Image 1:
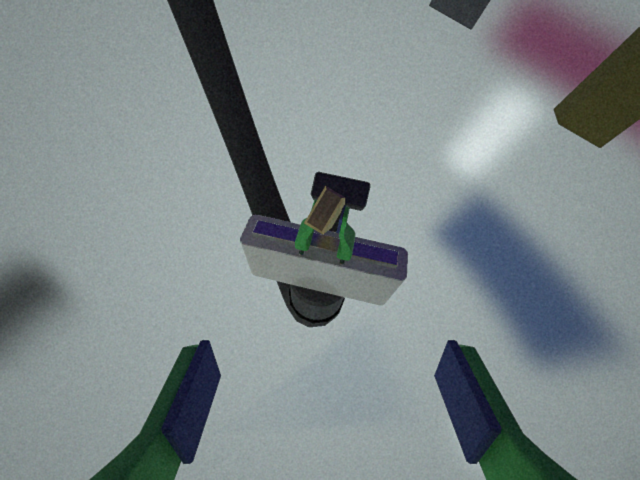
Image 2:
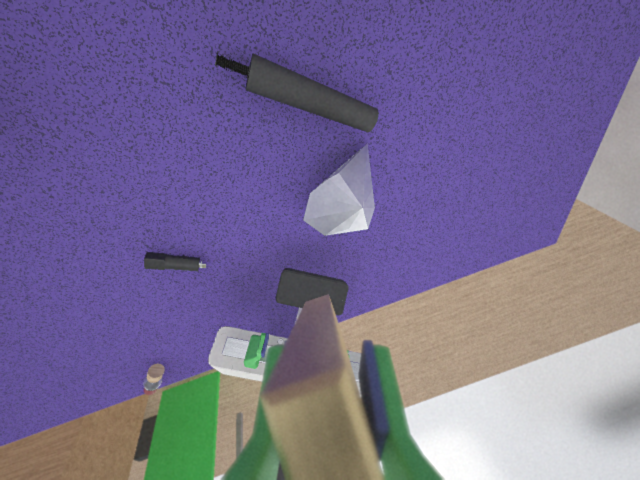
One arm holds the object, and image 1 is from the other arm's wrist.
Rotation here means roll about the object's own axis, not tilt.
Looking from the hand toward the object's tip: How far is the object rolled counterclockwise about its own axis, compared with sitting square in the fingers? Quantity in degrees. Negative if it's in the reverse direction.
18.5
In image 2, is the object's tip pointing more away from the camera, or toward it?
away
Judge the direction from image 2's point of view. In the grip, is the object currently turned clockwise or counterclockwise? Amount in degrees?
counterclockwise, 18.5°
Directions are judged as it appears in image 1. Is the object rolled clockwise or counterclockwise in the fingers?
clockwise
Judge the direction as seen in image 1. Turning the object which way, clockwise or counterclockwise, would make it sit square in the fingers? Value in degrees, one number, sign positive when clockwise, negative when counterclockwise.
-18.5
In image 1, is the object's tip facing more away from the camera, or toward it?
toward
